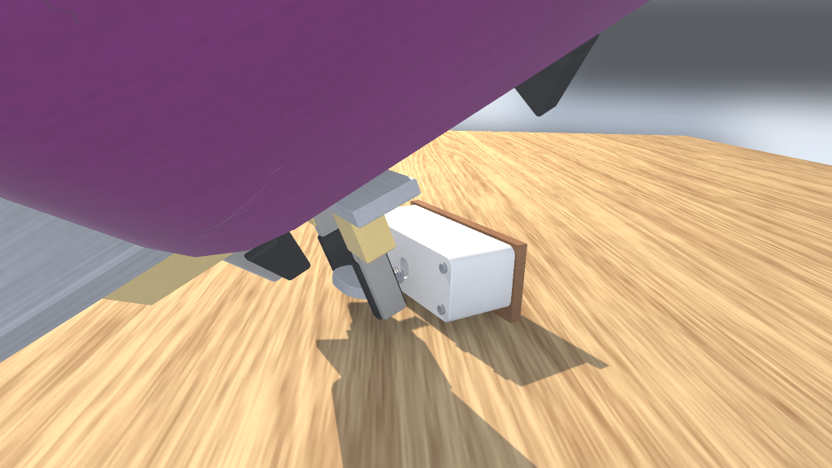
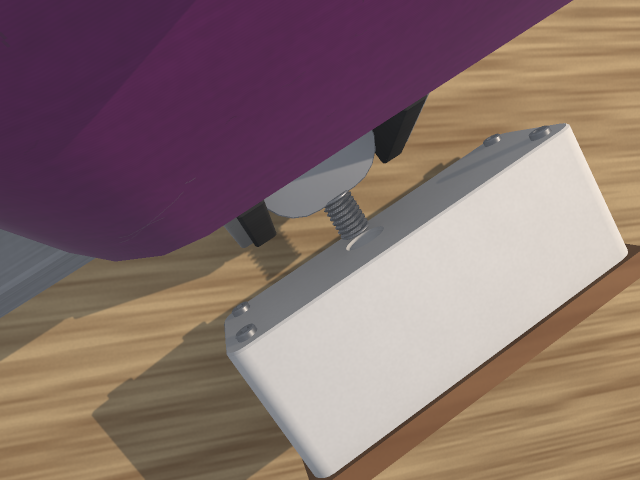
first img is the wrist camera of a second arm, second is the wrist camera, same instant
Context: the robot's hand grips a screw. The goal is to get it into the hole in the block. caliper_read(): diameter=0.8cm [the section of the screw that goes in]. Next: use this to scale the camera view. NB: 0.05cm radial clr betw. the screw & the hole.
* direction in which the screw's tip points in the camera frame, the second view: [0.52, 0.81, 0.26]
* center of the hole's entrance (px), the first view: (403,267)
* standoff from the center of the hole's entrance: 1.8 mm
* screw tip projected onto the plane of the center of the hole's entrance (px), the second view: (359,237)
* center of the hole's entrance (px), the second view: (364,238)
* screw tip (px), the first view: (400,275)
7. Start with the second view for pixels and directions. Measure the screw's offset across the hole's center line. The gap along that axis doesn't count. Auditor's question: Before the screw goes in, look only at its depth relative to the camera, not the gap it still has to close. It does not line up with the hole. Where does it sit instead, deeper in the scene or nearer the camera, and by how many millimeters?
Deeper in the scene, 3.1 mm
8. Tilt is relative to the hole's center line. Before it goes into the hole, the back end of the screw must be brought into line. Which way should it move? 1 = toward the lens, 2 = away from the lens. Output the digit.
2
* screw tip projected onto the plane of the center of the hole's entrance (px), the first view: (403,274)
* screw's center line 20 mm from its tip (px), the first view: (362,280)
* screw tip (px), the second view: (355,231)
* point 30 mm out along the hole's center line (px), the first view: (345,278)
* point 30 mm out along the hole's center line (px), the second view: (297,127)
